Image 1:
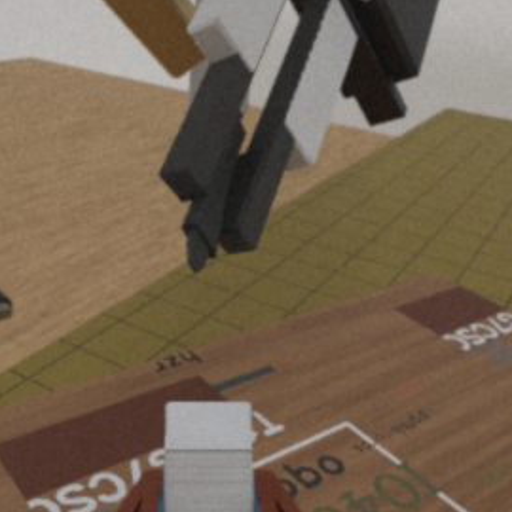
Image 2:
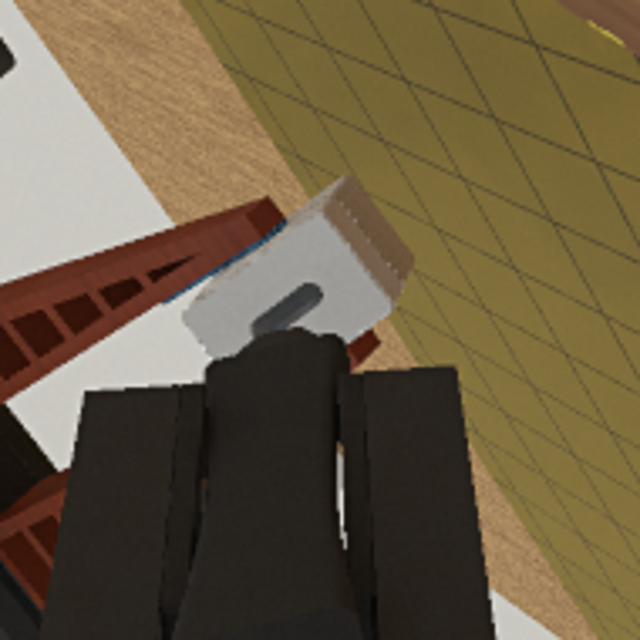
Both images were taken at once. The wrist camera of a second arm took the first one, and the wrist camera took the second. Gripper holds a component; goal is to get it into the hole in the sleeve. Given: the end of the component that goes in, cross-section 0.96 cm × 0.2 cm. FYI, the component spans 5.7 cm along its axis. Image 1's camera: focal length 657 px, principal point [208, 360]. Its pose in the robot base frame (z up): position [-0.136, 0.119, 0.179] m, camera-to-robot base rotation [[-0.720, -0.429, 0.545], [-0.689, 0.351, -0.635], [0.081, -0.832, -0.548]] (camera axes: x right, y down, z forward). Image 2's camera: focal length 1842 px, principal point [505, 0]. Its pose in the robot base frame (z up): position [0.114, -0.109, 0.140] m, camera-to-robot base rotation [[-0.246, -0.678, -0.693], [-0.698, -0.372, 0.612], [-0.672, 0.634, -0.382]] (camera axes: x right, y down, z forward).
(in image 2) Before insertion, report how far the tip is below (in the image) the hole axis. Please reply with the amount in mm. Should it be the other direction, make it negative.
-12
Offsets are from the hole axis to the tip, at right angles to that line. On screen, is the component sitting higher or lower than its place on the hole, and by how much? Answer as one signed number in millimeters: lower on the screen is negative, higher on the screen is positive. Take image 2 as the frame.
+12 mm
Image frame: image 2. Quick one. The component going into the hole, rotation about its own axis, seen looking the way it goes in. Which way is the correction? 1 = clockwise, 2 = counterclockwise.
2
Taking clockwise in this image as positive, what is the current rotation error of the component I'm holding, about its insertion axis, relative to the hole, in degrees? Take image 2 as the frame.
+25°
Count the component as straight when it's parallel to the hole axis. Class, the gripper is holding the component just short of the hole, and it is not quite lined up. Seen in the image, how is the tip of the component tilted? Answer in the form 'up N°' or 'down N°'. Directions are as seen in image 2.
up 6°
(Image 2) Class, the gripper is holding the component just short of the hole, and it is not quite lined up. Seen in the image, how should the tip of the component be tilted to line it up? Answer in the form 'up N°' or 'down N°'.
down 6°
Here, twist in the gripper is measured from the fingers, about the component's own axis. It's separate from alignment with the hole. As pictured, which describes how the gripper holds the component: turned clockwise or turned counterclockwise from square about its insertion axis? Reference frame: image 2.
It's held turned counterclockwise from square.
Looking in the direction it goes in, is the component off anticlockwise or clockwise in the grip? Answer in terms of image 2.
anticlockwise
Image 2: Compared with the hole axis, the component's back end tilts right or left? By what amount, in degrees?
right, 10 deg
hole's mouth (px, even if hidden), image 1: [208, 423]
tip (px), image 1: [192, 267]
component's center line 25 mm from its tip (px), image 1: [211, 196]
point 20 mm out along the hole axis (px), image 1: [208, 337]
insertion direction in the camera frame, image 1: [0.00, 0.89, -0.45]
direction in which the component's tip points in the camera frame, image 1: [-0.19, 0.84, -0.50]
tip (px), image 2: [278, 335]
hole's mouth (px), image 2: [286, 312]
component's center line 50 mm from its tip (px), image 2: [267, 603]
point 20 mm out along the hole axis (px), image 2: [254, 360]
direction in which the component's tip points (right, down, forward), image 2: [-0.10, -0.22, 0.97]
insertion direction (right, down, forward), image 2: [0.07, -0.11, 0.99]
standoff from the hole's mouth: 48 mm
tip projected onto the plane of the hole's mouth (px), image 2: [351, 224]
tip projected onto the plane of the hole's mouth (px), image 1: [190, 446]
